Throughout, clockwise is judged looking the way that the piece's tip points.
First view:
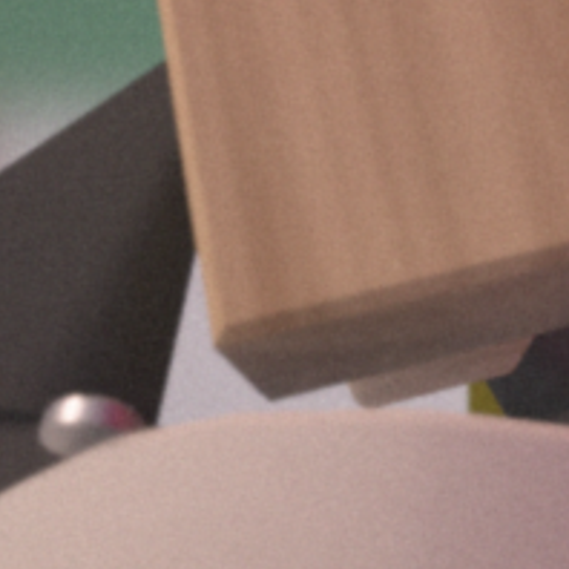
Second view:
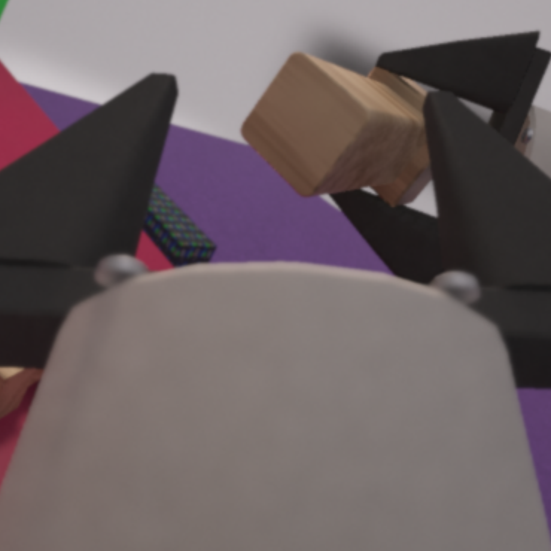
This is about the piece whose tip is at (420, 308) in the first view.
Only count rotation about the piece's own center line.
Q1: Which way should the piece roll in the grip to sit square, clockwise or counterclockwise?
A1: clockwise
